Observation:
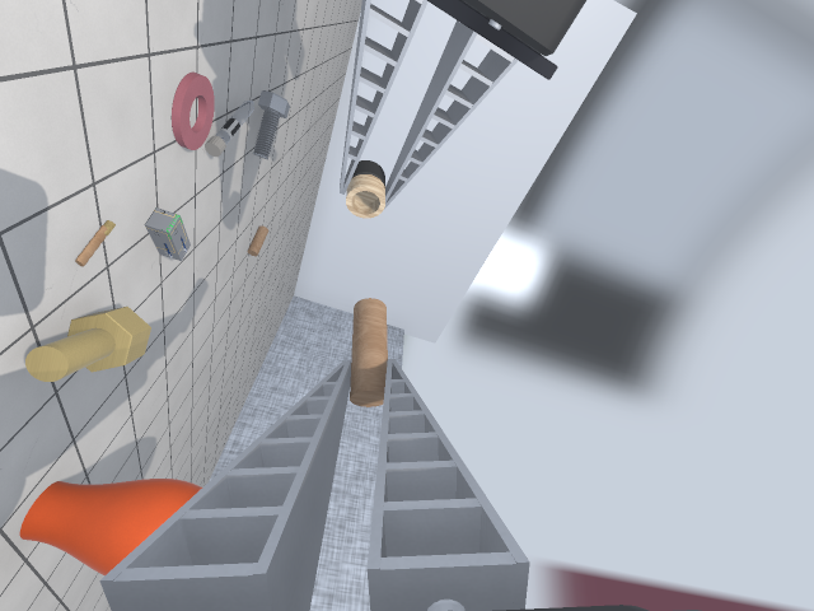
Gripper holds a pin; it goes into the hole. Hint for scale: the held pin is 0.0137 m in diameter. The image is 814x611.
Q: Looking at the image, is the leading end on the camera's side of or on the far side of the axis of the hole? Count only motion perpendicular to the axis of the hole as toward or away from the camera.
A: far side
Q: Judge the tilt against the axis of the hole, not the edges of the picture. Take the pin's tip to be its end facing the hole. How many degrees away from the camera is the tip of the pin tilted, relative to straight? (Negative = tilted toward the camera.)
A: 2°
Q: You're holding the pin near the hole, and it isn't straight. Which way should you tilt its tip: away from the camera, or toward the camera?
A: toward
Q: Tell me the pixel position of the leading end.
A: [370, 308]
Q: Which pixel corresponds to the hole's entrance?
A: [365, 203]
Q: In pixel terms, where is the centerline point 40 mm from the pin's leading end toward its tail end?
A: [369, 397]
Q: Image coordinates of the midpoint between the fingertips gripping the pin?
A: [369, 366]
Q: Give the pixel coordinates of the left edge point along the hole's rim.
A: [351, 202]
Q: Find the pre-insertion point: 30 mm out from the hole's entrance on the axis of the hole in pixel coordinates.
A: [364, 244]
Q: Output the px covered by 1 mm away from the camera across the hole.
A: 1.6
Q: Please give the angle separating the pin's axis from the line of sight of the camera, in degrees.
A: 52 degrees
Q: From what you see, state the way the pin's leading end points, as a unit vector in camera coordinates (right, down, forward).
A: [-0.05, -0.78, 0.62]
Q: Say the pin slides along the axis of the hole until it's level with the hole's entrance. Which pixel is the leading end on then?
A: [372, 210]
